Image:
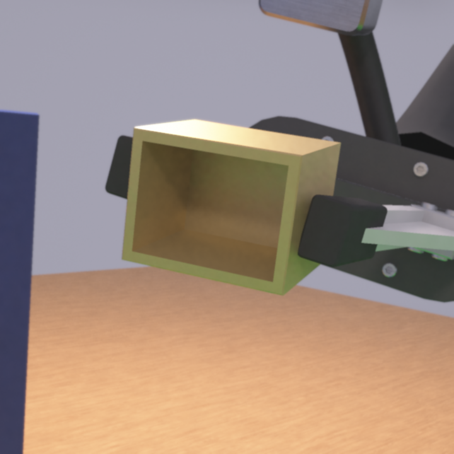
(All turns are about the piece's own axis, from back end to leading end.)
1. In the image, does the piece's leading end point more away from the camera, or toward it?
Toward
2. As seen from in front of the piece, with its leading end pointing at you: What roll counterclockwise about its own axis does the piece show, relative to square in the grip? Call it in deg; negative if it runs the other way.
6
